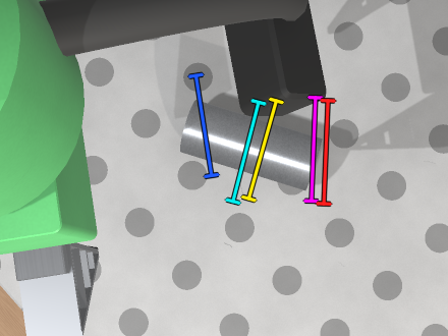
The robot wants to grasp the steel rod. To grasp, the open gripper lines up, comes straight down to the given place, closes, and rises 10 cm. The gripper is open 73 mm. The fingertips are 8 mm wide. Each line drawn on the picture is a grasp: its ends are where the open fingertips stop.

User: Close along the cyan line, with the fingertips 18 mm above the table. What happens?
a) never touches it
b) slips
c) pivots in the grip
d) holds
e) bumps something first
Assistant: d
